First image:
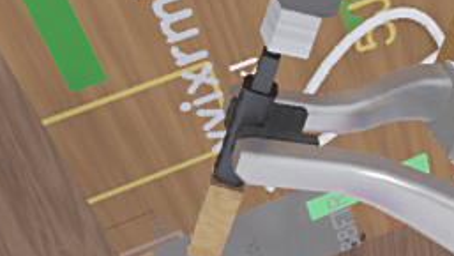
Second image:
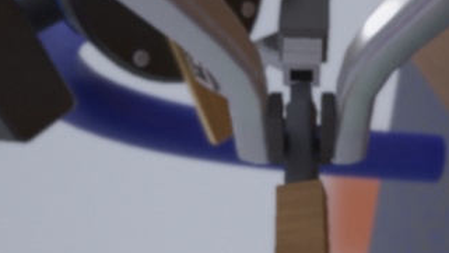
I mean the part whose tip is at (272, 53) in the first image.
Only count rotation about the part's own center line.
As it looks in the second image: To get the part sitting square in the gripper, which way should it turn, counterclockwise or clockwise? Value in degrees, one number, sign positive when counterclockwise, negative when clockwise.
-13.2
